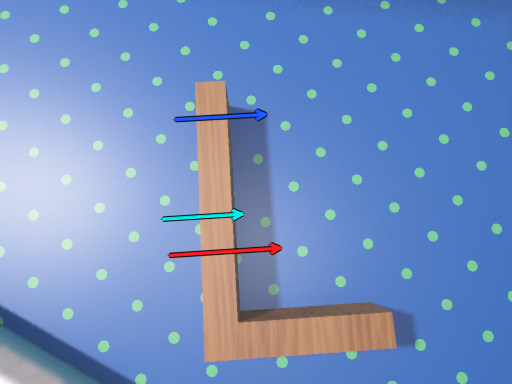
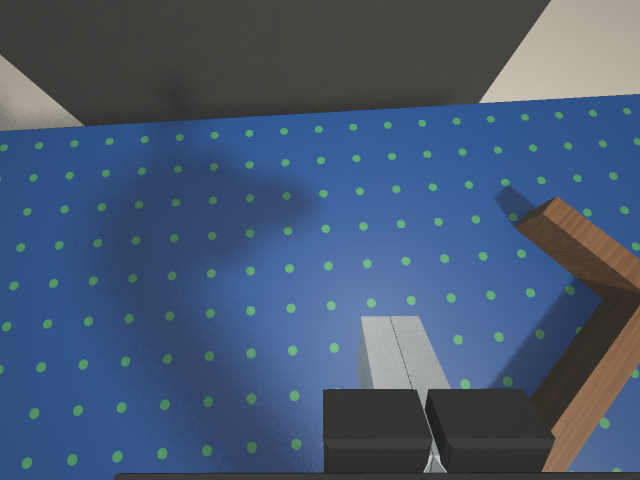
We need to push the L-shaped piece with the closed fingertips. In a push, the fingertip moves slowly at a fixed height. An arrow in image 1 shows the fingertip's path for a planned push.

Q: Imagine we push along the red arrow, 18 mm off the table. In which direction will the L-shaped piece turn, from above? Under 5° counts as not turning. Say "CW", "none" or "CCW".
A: none

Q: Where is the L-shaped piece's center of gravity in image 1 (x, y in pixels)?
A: [249, 251]
